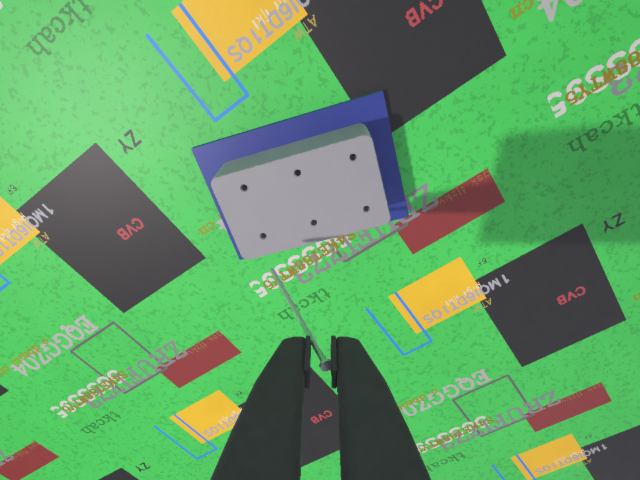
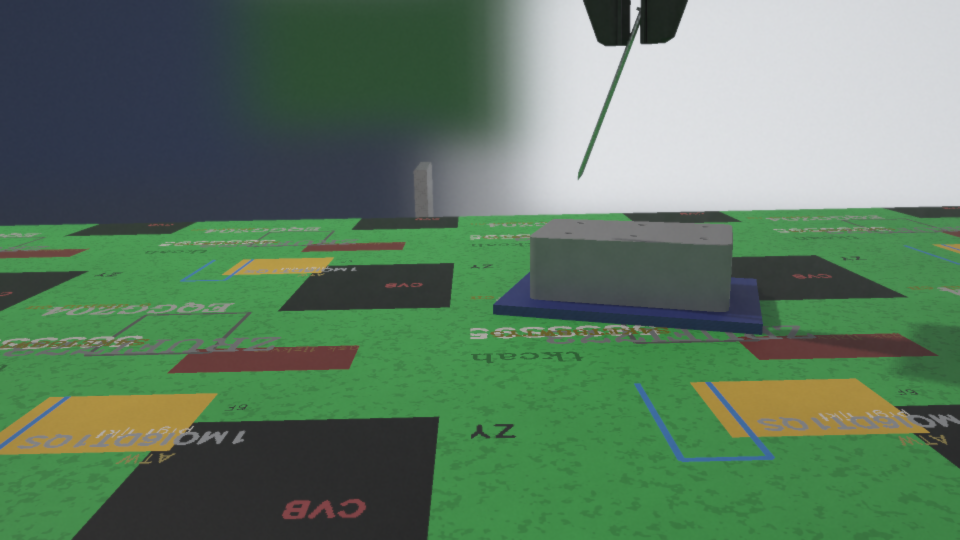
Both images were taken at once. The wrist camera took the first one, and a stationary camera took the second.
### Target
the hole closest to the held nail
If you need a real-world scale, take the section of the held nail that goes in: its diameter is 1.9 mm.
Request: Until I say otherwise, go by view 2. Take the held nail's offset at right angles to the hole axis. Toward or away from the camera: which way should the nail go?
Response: Away from the camera
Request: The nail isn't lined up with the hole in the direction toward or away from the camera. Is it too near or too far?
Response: Too near
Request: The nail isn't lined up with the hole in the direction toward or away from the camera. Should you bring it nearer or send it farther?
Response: Farther
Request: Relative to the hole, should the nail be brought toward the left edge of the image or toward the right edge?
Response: It should be brought toward the left edge.
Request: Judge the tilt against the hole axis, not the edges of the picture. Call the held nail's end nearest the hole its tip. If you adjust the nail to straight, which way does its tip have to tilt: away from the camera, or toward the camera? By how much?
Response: Toward the camera, 10 degrees
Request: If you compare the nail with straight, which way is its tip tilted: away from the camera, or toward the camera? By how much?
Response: Away from the camera, 10 degrees
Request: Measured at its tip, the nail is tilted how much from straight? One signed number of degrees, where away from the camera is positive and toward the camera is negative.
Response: +10°
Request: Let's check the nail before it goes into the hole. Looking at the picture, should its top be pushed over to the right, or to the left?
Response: Left
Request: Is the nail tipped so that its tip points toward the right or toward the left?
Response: Its tip points toward the left.
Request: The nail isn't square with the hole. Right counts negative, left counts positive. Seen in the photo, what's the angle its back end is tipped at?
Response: -19°
